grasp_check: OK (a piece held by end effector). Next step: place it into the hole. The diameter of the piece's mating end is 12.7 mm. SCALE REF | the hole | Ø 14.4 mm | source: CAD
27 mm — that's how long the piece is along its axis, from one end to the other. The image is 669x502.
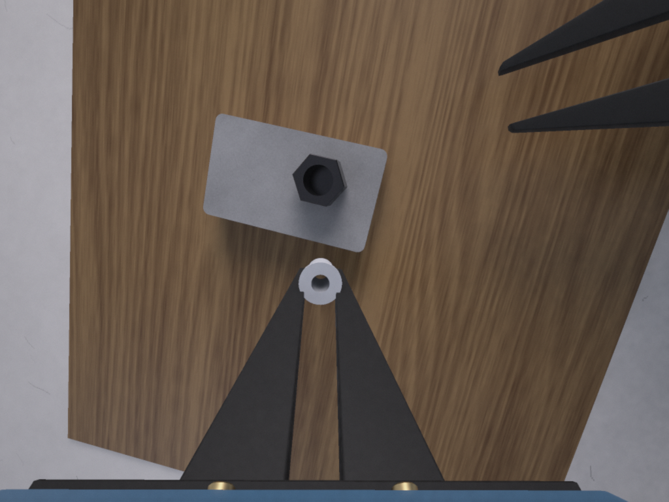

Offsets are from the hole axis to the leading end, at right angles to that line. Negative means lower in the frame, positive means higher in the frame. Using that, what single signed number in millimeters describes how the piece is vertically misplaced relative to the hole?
-42.7 mm

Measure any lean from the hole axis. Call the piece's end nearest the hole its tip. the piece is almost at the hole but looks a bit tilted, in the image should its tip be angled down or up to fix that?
its tip should be angled up.

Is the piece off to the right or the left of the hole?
It's off to the right.

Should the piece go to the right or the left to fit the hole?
It should go to the left.

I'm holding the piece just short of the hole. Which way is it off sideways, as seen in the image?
Right.

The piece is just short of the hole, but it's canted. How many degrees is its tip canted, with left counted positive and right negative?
+10°

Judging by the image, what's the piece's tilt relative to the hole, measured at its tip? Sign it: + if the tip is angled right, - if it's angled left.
-10°
